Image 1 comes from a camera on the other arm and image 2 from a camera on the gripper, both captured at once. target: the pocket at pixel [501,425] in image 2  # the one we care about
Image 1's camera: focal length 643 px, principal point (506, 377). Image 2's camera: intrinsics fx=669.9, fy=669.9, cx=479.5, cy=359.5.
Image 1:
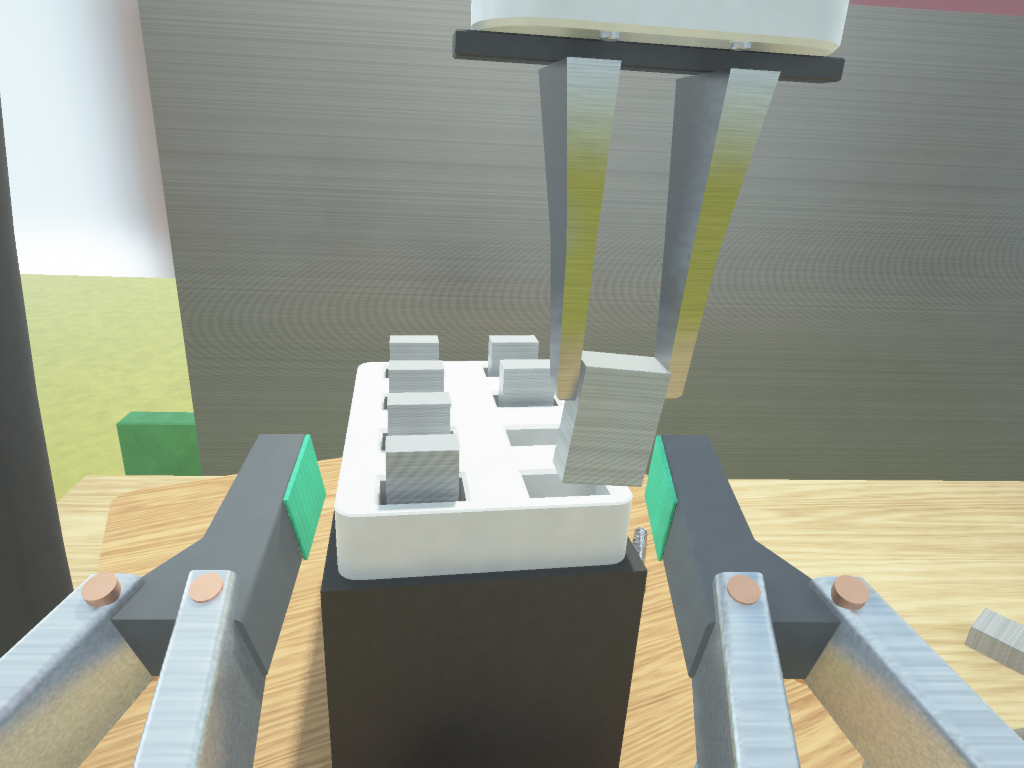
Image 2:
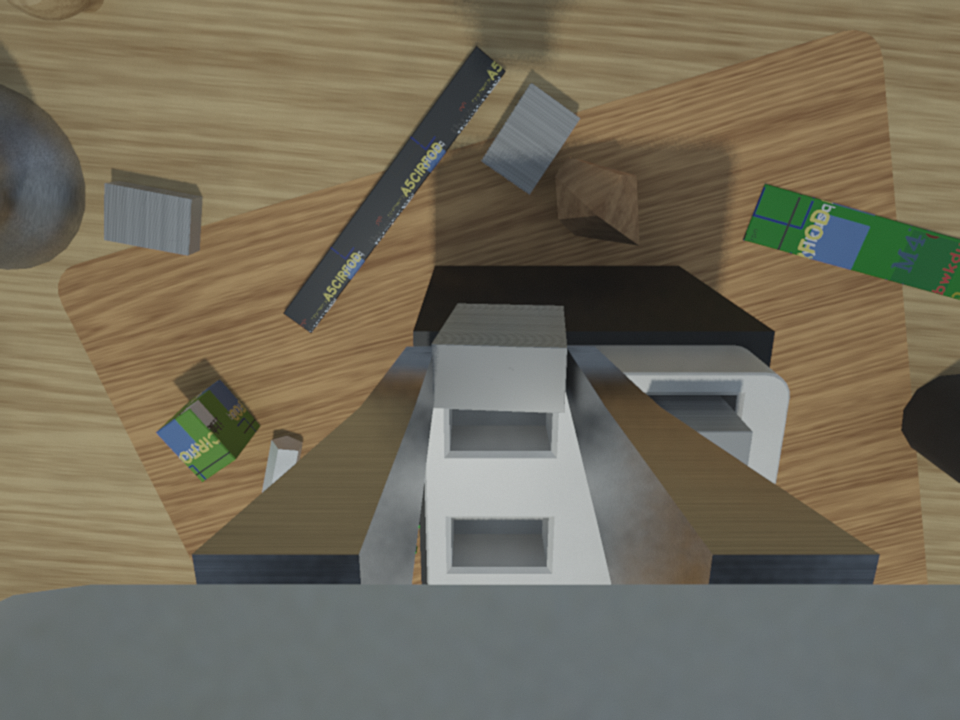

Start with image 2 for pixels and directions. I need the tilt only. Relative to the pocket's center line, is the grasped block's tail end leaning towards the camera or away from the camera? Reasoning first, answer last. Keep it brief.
If it were straight, the grasped block would be seen about 17° from end-on
It's seen about 14° from end-on
Its tail end leans 17 - 14 = 3° towards the camera, so its leading end points away from the camera
So: towards
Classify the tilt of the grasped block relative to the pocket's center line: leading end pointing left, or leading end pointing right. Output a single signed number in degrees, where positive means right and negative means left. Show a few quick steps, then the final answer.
Leading end at (509, 330)
30 mm back along its center line: (501, 363)
If it were straight, that would be at (515, 369)
The difference has a component of 12.9 px left
At about 4.52 px/mm, that's 12.9 / 4.52 = 2.9 mm
Its tail end leans asin(2.9 / 30) = 6° that way, so its leading end points right
So: 6
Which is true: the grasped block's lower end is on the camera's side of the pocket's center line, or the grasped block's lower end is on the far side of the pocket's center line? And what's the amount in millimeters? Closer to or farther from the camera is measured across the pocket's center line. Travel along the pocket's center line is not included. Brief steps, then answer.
Image 2: leading end at (509, 330), pocket at (501, 425)
Image 1: leading end at (596, 474), pocket at (565, 481)
Let g be the gap along the axis, d the offset away from image 2's camera, and s the offset to the right in image 2
s ≈ 5.2 mm
In image 2 it looks -24.8 mm out along the axis: 0.42 g + 0.91 d - 0.03 s = -24.8
In image 1 it looks 3.5 mm out along the axis: 0.87 g + 0.45 d - 0.19 s = 3.5
Solving: g = 25.2 mm, d = -38.7 mm
So: camera's side, 38.7 mm
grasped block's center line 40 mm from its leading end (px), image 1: (621, 364)
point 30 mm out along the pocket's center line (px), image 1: (571, 414)
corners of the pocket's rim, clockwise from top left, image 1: (521, 471), (598, 468), (612, 492), (530, 496)
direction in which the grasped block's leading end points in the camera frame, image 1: [-0.15, 0.92, 0.37]
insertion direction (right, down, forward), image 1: [-0.05, 0.94, 0.35]
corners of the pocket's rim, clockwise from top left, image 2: (448, 397), (554, 397), (551, 453), (449, 453)
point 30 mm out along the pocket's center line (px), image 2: (504, 471)
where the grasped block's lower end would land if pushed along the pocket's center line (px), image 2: (506, 306)
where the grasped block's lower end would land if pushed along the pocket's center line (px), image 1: (589, 537)
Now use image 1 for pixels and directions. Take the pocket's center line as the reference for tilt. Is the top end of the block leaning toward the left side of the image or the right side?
Right side
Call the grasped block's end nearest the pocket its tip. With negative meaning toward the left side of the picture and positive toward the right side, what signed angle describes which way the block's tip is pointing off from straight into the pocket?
-6°
